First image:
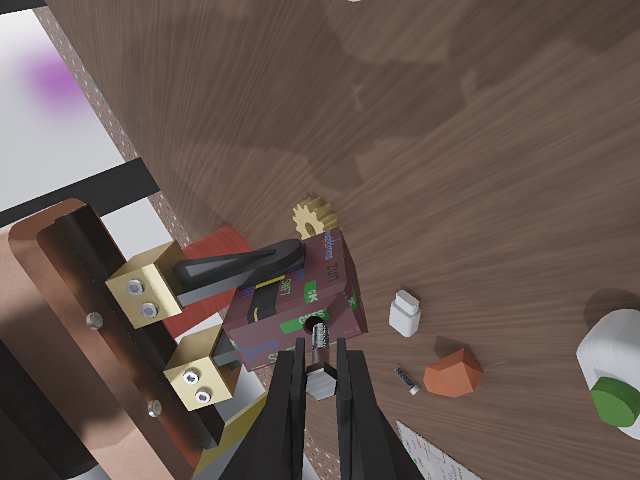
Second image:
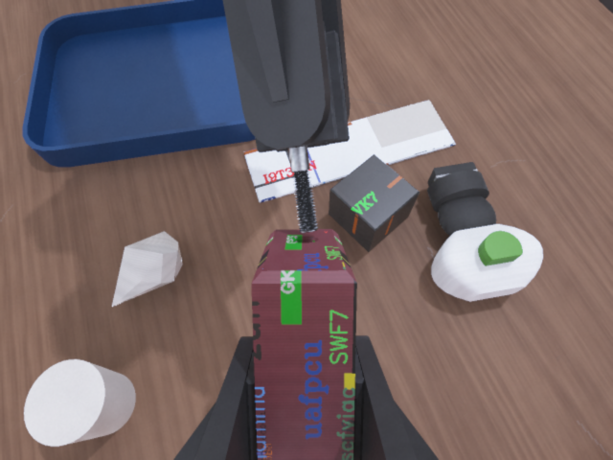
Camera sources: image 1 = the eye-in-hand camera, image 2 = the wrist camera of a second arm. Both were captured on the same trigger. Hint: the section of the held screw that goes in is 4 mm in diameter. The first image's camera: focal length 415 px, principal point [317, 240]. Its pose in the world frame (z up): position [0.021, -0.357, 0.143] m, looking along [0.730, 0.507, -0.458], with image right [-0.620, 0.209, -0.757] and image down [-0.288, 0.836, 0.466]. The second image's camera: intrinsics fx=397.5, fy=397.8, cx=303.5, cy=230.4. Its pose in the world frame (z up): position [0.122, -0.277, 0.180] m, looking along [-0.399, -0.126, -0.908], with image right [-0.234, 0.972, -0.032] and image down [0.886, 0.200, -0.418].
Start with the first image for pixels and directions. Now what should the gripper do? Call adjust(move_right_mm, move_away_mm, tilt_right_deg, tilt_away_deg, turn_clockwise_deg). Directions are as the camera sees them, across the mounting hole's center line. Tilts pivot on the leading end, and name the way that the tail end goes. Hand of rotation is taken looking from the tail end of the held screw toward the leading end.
adjust(-1.5, -0.5, 0, 8, 0)
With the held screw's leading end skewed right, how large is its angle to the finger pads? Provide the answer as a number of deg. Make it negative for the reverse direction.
0
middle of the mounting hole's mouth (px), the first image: [314, 325]
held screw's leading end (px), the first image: [320, 330]
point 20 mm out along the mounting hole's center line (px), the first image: [313, 378]
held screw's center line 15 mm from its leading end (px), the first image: [320, 361]
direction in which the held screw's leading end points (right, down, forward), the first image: [0.01, -0.23, 0.97]
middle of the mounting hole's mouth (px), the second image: [303, 239]
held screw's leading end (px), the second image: [308, 230]
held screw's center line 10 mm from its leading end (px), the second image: [302, 182]
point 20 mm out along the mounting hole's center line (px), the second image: [303, 138]
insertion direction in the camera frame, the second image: [0.01, 0.98, 0.21]
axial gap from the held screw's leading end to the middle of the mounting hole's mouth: 1.5 mm
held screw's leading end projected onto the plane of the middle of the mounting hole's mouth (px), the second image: [308, 238]
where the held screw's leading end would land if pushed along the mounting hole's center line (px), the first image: [320, 326]
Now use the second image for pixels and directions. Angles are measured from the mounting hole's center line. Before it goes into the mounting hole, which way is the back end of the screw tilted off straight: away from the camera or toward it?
The back end is tilted 3° away from the camera.
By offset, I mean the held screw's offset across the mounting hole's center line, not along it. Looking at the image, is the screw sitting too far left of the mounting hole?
No
